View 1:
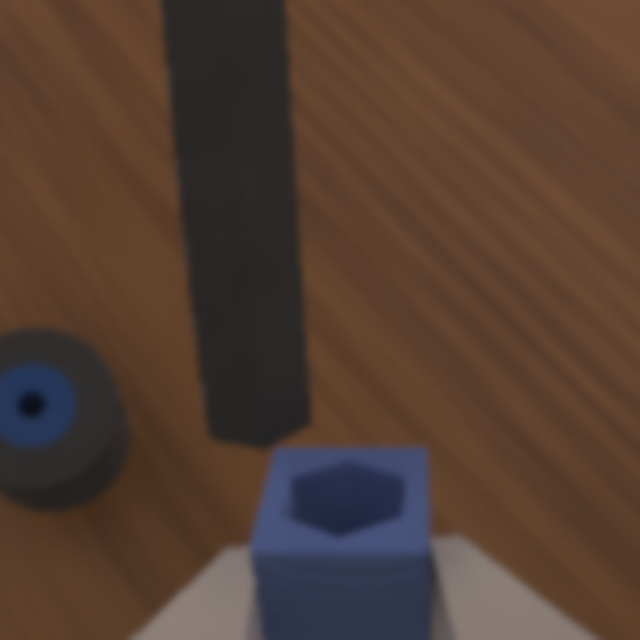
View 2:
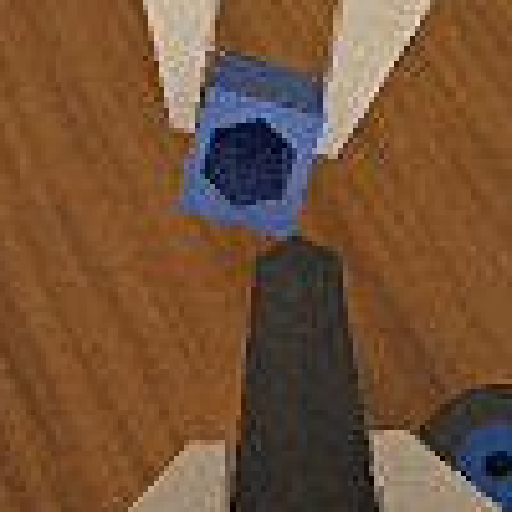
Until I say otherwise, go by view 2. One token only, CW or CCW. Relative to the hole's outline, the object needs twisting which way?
CW
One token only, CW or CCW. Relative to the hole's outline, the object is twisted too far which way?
CCW
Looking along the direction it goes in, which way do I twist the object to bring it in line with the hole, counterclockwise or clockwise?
Twist it 17° clockwise.
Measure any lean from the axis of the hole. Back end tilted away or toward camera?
toward
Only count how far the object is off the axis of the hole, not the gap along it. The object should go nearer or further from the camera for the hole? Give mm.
Nearer, 20.5 mm.
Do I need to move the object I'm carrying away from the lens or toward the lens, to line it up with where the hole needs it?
I need to move it toward the lens.
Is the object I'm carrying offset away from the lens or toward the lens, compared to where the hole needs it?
It's offset away from the lens.
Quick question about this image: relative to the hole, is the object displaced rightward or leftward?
It's displaced rightward.
